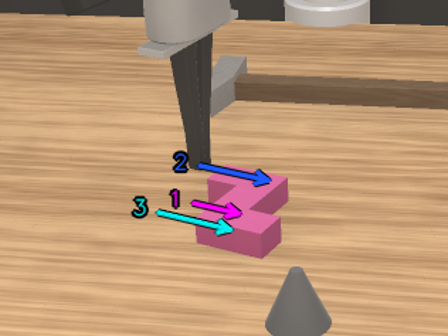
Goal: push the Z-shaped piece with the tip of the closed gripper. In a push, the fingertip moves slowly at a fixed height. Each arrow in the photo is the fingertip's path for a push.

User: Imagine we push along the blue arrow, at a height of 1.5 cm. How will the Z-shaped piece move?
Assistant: It slides, and turns clockwise by about 30° (seen from above).
